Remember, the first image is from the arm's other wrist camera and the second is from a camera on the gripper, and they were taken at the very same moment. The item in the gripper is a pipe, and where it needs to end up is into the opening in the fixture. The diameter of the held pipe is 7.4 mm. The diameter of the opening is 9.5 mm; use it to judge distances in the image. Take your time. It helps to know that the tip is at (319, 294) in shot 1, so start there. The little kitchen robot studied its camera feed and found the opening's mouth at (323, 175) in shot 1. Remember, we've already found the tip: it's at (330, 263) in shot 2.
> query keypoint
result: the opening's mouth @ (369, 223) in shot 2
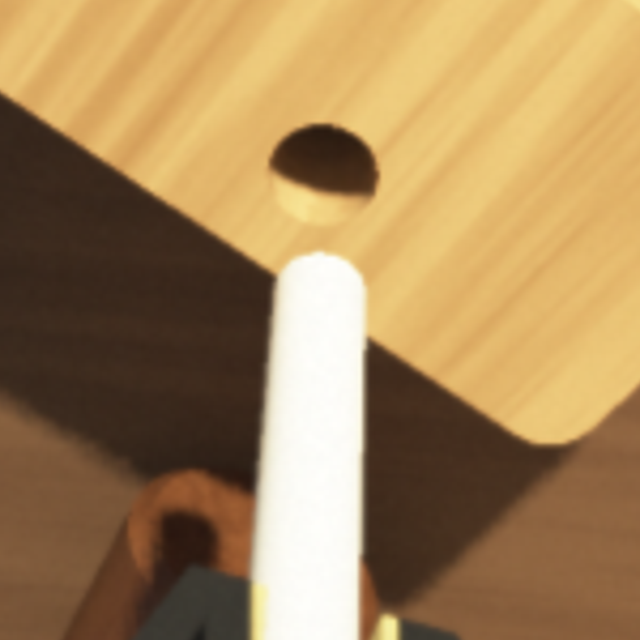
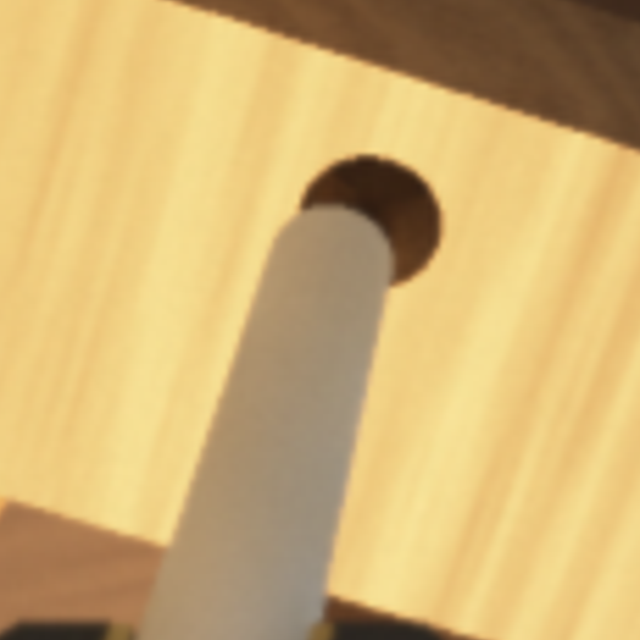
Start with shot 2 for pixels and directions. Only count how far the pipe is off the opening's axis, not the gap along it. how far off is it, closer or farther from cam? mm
closer, 2.5 mm
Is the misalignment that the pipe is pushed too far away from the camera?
No
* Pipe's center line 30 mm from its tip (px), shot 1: (306, 532)
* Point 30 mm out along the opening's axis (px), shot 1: (311, 379)
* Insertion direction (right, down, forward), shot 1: [0.00, -0.69, 0.73]
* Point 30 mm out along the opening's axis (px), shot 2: (319, 430)
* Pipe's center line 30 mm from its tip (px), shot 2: (264, 507)
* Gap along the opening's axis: 13.8 mm
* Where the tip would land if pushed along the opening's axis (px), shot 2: (352, 182)
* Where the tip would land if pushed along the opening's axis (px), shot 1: (324, 207)
